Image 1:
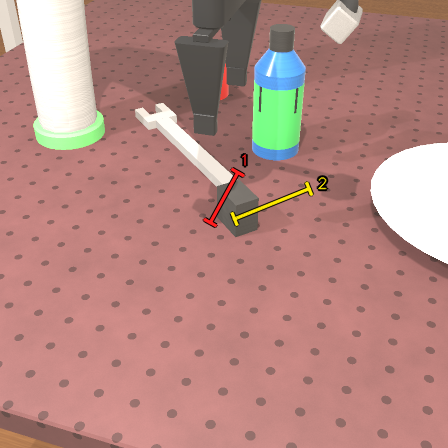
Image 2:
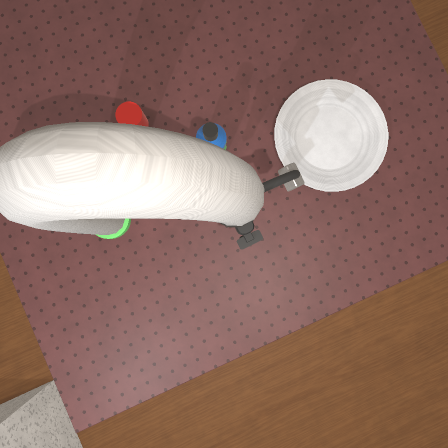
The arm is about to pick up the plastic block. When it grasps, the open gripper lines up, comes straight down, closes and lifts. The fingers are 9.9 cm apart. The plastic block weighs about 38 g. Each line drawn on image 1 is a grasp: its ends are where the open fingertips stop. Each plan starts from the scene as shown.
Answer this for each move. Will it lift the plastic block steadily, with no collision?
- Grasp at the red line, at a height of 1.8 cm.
No.
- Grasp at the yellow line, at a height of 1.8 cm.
No.
